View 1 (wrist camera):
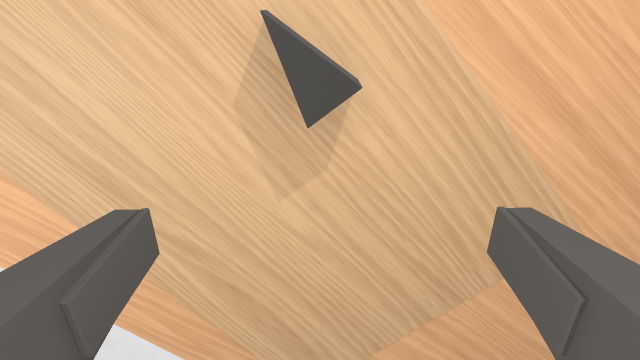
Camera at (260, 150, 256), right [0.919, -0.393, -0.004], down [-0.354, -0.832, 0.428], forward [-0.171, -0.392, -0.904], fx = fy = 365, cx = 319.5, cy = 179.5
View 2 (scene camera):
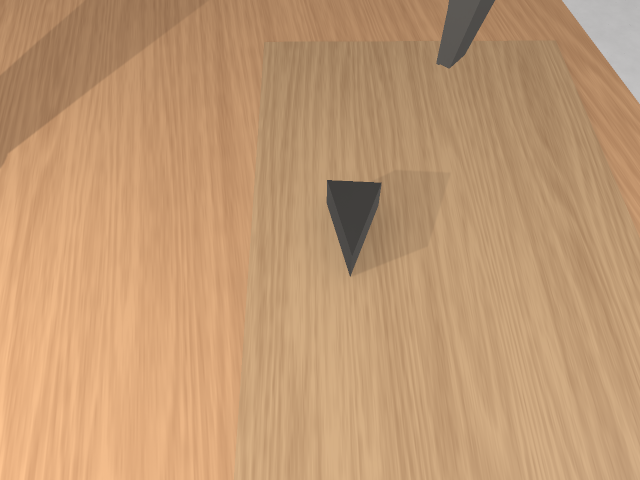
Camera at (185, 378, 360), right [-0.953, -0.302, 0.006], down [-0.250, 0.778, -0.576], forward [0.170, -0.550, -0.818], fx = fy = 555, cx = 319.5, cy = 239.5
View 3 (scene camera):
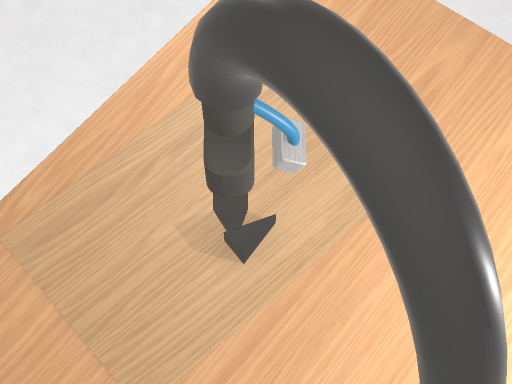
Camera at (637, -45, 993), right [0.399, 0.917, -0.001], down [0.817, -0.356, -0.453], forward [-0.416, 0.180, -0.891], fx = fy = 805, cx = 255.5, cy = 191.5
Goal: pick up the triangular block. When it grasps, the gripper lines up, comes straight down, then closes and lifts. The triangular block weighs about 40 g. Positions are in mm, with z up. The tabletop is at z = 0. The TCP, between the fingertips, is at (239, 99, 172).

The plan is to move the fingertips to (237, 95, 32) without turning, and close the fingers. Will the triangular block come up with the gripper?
No.

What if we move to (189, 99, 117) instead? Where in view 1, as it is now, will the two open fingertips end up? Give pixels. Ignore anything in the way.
(110, 198) and (321, 197)

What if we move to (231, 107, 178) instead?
(101, 231) and (461, 230)

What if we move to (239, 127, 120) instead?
(169, 94) and (415, 92)

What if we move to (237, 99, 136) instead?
(190, 177) and (441, 176)
